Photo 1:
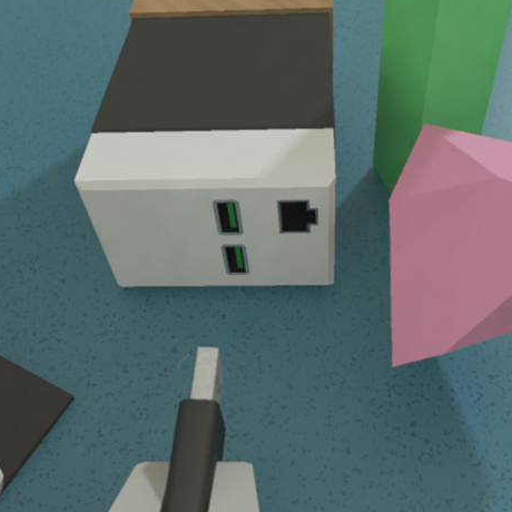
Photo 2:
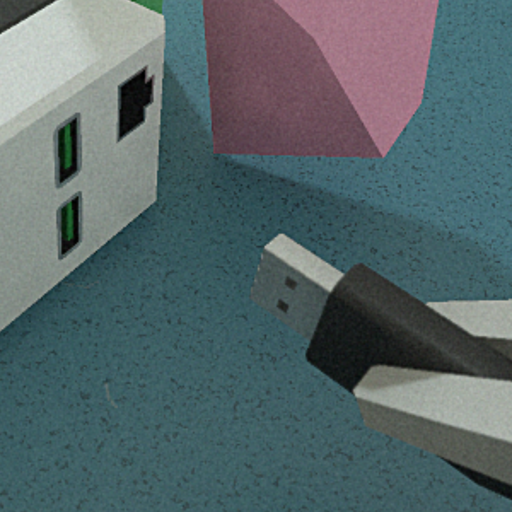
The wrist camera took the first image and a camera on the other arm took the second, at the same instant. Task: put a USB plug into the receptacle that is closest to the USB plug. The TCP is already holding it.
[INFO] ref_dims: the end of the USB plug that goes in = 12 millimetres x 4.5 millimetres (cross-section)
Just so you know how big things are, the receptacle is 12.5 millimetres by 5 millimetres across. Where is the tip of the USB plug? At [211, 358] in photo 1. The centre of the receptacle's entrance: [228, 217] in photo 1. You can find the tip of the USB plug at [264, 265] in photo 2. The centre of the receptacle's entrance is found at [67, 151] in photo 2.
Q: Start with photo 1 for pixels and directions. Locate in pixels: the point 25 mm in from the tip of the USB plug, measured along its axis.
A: [194, 482]

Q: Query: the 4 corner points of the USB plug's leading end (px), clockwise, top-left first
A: [197, 346], [218, 347], [223, 369], [204, 368]

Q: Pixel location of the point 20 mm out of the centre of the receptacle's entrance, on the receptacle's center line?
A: [220, 280]

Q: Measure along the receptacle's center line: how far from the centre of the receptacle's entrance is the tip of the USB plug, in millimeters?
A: 40.7 mm

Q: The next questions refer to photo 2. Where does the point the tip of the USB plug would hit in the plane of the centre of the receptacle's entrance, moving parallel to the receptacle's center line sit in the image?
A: [67, 151]

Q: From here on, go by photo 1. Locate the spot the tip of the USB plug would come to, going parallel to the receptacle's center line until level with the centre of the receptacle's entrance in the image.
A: [228, 217]

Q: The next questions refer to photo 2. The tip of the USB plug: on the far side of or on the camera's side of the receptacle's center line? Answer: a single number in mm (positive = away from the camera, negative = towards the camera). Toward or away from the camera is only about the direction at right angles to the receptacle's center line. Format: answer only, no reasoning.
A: 0.0

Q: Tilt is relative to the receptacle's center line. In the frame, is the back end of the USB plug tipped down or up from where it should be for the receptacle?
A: down

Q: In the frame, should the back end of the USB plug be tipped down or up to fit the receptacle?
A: up

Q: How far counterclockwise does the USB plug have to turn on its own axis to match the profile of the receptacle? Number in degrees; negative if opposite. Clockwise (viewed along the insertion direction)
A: +2

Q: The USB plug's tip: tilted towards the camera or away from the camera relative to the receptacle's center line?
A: Towards

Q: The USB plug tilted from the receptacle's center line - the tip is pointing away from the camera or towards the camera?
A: Towards
